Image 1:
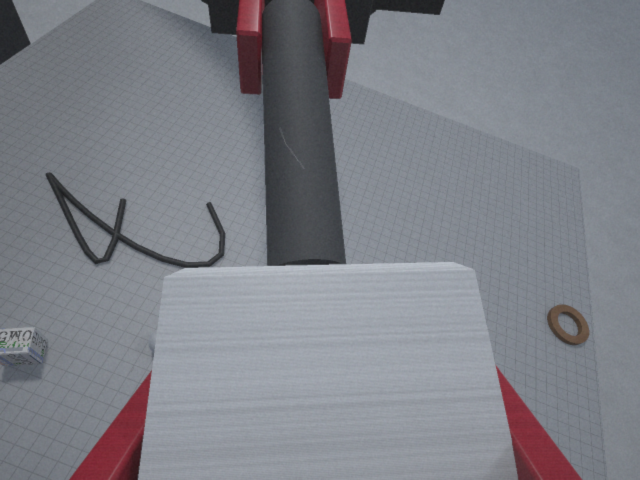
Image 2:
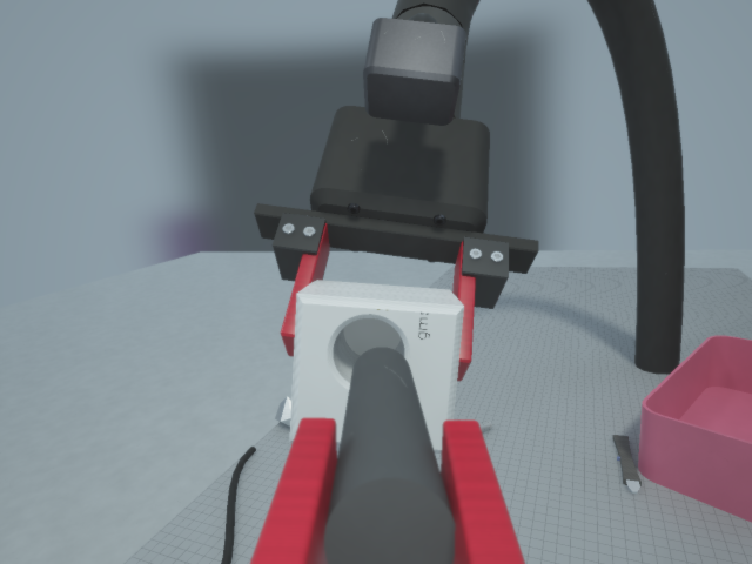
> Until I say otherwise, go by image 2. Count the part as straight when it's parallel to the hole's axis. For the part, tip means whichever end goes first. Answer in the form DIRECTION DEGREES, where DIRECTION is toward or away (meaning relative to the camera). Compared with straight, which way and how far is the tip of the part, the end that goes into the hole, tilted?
away 2
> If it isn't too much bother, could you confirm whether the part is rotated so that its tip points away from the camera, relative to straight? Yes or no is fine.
Yes
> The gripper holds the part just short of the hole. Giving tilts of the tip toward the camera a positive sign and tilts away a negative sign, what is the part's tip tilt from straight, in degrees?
-2°
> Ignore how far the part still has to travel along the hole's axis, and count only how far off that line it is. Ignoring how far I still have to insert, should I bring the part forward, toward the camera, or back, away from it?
I should bring it forward.
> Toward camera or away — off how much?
4 mm away from the camera.
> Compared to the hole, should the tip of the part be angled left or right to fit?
Right.
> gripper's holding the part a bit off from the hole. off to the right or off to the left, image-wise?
to the right
